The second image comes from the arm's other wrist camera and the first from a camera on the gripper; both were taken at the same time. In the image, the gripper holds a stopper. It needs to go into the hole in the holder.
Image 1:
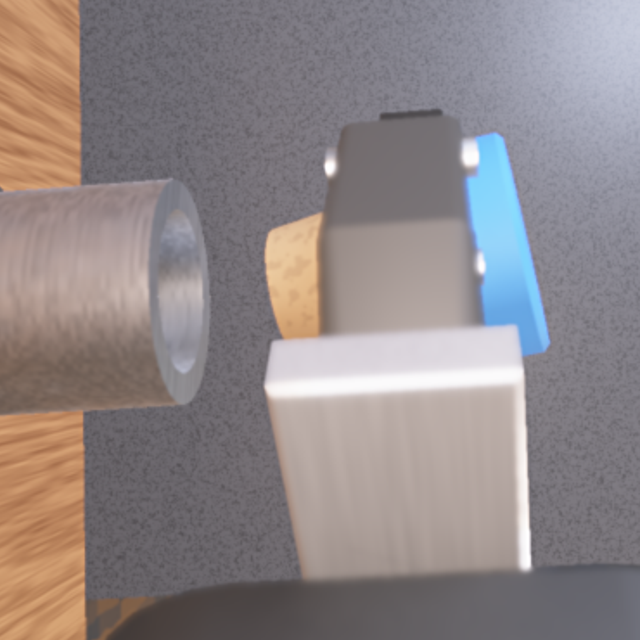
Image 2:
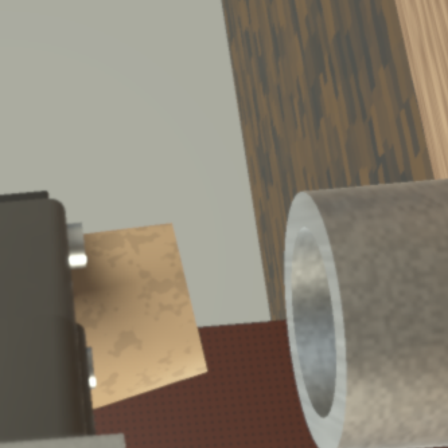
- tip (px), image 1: (287, 291)
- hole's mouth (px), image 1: (182, 290)
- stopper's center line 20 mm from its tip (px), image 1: (402, 266)
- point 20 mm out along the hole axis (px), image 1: (303, 282)
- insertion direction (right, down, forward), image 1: [-1.00, 0.07, 0.05]
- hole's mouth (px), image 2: (312, 322)
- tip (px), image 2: (189, 296)
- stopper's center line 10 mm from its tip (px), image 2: (119, 312)
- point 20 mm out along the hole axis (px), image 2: (167, 334)
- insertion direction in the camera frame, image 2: [0.99, -0.09, -0.06]
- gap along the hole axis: 16.4 mm
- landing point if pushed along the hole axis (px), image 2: (307, 286)
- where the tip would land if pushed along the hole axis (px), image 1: (190, 298)

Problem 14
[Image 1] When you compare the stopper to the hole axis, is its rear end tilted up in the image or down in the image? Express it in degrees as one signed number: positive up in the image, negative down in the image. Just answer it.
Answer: +8

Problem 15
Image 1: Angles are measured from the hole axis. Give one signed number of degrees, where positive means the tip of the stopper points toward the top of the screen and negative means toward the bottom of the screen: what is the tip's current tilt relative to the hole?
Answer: -8

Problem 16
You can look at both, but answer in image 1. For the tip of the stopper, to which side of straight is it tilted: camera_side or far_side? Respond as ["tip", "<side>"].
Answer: ["tip", "far_side"]

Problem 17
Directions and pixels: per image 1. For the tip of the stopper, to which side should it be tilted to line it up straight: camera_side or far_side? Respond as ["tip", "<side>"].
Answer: ["tip", "camera_side"]

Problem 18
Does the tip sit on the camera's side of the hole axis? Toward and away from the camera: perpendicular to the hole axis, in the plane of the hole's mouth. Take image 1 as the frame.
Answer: no

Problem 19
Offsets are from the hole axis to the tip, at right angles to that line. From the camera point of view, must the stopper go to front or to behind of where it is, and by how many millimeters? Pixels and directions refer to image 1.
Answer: To front, 4.8 mm

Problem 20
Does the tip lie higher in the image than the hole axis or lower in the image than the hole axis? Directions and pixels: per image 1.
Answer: lower

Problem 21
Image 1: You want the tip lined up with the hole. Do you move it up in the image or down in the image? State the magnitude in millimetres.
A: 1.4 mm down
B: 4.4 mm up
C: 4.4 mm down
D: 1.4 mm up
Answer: D

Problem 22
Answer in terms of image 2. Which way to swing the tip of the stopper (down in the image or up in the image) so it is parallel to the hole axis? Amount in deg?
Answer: 8° down

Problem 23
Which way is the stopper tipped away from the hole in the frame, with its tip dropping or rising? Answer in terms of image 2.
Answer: rising
